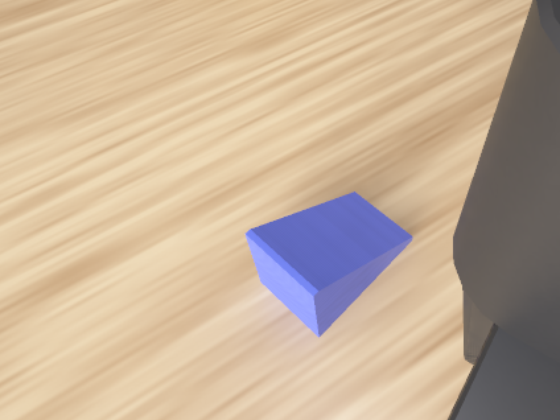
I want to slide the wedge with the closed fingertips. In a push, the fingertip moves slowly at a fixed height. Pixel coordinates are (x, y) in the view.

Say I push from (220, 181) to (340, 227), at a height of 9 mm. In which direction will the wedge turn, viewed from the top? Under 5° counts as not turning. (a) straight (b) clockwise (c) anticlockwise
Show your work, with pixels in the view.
In the view, it goes mostly right.
The center of mass is at (323, 258). Projected to the push's height, it's at (324, 262).
The push's line passes above the center of mass.
Pushing right, above the center of mass, turns it clockwise.
Answer: b
